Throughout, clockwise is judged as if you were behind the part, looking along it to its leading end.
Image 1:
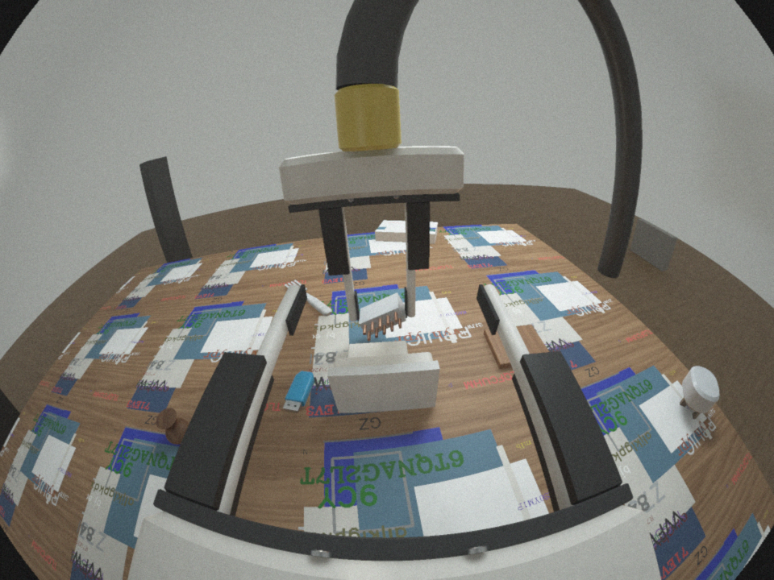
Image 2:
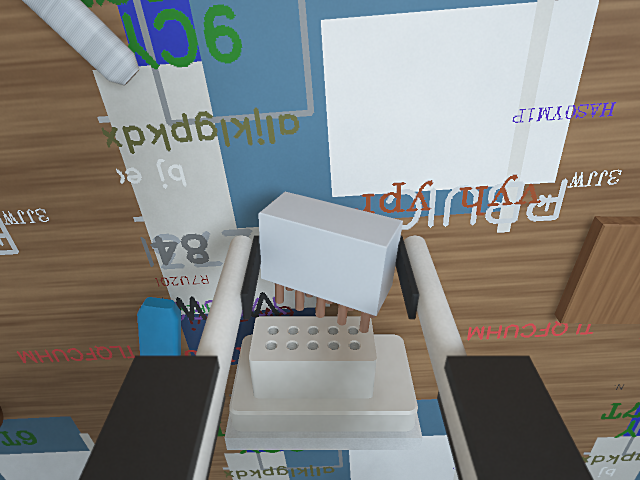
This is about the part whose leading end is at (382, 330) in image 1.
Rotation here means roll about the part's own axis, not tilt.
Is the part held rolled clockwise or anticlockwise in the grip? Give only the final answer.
Clockwise
